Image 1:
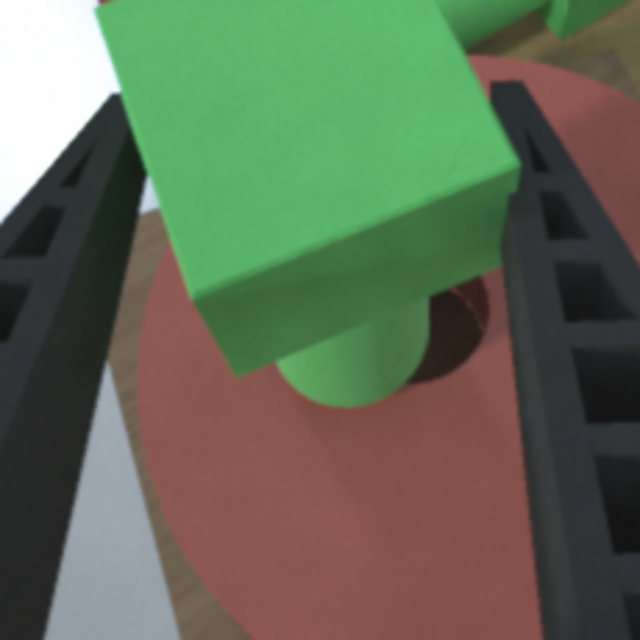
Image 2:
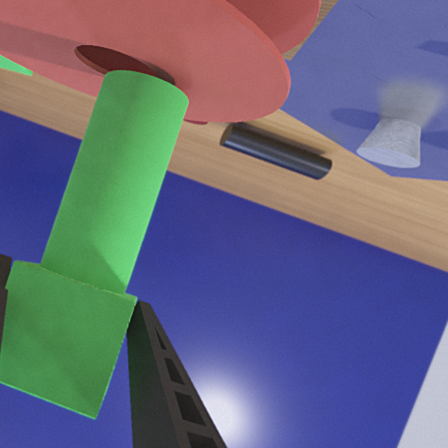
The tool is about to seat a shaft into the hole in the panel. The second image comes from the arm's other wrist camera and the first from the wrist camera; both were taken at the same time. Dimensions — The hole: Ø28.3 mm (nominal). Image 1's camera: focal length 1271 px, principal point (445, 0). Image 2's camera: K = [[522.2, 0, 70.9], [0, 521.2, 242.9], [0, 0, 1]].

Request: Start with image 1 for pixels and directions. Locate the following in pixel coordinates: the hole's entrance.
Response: (411, 305)

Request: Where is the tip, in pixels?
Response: (349, 325)

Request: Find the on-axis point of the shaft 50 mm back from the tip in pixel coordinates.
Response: (329, 228)

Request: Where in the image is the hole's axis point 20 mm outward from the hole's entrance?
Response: (410, 263)

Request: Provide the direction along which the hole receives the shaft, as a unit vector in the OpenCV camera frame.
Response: [-0.01, 0.55, 0.83]

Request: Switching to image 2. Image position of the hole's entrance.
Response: (115, 65)

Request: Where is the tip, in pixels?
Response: (145, 91)

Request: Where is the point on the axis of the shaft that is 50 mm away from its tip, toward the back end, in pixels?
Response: (95, 241)

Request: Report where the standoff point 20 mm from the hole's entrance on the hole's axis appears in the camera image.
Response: (94, 125)

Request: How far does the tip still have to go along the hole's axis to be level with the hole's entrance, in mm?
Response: 5.0 mm

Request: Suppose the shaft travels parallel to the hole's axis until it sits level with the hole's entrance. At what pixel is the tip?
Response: (151, 76)

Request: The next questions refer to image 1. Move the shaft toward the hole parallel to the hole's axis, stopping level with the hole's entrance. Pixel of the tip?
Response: (350, 334)

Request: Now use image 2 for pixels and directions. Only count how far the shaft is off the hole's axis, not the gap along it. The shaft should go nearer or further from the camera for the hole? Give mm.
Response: Further, 2.5 mm.

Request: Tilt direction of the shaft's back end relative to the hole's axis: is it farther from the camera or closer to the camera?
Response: Closer

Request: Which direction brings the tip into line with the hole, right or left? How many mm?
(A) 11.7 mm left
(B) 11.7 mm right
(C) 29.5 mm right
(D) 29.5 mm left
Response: A

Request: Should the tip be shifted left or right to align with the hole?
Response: Left

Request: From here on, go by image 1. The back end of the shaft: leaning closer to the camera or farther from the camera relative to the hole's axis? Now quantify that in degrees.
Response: Closer, 4°

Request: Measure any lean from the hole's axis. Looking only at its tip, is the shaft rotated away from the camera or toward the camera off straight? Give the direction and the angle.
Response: Away from the camera, 4°
